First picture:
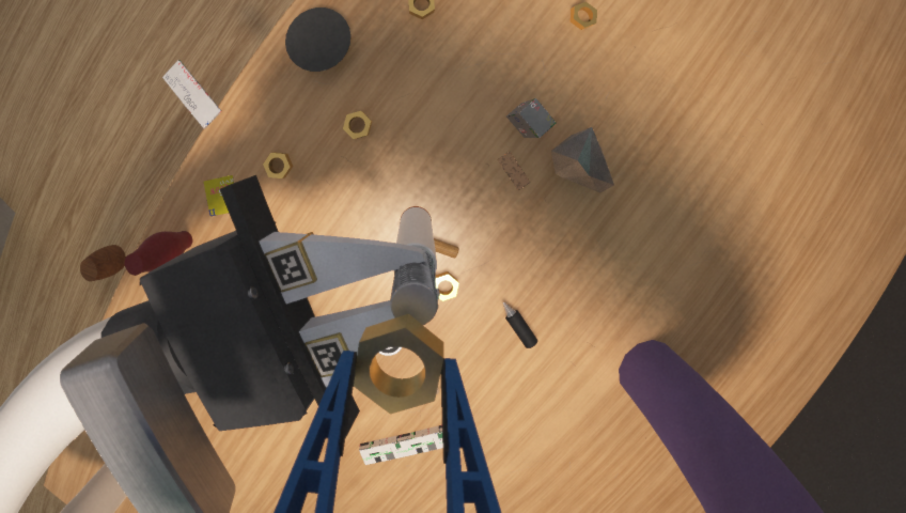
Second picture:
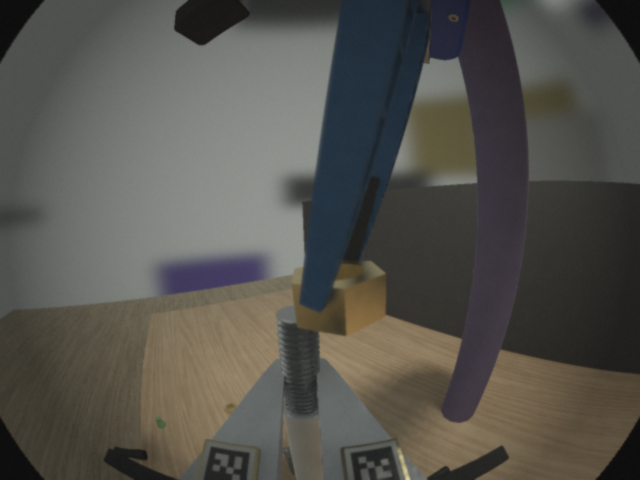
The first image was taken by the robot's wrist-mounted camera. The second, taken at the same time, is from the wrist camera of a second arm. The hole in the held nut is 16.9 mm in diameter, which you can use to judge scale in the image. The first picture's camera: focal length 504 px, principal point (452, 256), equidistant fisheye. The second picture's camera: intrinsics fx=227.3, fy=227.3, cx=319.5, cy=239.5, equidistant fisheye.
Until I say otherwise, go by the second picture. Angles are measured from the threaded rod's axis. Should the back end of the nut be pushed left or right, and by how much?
Right, 4°
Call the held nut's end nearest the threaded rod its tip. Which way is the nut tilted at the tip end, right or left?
Right
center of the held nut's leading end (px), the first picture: (401, 355)
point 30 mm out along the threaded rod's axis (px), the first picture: (413, 344)
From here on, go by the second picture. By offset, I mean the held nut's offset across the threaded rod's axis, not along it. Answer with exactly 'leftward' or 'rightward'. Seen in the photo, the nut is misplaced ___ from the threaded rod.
rightward
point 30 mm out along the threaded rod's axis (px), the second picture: (294, 227)
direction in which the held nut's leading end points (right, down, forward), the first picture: [-0.01, -0.20, 0.98]
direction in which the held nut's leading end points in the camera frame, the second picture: [0.08, 0.99, 0.15]
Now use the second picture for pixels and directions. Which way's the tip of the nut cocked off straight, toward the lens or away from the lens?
Away
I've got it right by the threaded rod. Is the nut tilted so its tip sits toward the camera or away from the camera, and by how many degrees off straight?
Tip away from the camera, 2°
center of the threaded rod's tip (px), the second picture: (297, 312)
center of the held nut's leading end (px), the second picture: (338, 312)
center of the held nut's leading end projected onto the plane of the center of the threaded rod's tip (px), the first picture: (401, 350)
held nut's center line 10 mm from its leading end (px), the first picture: (398, 367)
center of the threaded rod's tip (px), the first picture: (414, 305)
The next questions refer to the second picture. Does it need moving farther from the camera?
Yes.
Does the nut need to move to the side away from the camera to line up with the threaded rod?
Yes
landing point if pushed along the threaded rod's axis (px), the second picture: (338, 323)
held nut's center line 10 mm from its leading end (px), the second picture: (337, 282)
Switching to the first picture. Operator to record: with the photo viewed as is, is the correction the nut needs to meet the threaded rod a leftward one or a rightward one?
Rightward
